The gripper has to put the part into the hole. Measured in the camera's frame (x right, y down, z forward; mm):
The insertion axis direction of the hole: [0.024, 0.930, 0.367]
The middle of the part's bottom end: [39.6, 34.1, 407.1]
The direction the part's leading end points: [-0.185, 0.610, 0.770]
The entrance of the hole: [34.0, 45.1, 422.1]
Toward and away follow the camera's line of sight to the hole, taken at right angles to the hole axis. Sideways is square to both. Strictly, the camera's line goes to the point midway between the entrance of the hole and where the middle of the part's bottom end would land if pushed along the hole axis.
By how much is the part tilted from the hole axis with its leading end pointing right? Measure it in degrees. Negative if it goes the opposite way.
-14.3
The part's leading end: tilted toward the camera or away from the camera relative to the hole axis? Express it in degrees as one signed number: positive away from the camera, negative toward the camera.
+29.2
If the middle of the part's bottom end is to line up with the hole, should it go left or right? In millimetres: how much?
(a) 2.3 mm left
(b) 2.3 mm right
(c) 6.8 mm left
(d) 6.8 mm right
c
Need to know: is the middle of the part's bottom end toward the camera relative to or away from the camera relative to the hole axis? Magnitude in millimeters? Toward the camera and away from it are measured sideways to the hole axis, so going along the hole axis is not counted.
9.4 mm toward
